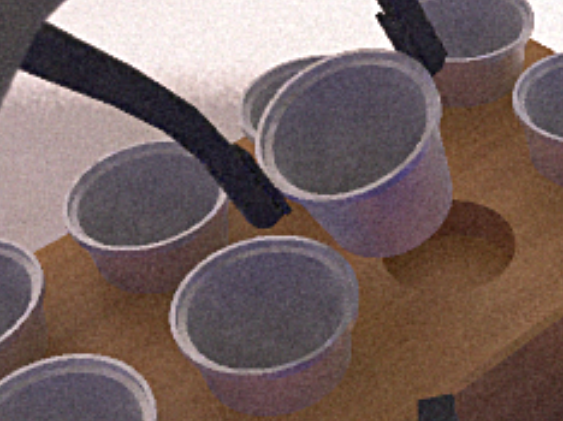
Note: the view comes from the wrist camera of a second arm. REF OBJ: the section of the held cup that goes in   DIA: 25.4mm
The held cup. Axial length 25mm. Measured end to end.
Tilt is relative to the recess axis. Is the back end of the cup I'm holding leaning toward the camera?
Yes.

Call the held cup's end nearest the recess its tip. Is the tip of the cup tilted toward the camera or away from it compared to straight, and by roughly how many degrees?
Away from the camera, 10.7°

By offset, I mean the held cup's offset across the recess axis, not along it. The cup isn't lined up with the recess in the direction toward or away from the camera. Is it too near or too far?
Too near

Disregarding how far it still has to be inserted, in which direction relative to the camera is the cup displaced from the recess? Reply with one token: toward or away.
toward

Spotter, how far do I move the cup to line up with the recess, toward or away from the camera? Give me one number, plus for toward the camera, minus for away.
-4 mm

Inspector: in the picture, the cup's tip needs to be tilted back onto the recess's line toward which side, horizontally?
Left

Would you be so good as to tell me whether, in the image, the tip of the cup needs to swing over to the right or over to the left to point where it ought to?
It needs to swing 13.0° over to the left.

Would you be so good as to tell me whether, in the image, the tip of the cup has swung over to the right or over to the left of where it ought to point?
It has swung 13.0° over to the right.

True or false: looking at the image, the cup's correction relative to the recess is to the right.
True

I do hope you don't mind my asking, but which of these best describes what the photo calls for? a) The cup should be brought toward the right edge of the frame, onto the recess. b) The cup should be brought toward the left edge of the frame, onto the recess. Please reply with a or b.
a
